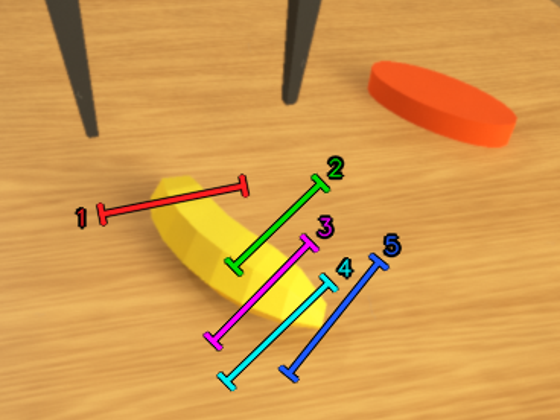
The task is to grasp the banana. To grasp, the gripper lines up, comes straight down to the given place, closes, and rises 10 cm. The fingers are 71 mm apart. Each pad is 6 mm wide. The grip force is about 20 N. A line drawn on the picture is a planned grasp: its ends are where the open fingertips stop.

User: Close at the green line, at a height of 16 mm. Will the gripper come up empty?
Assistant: Yes
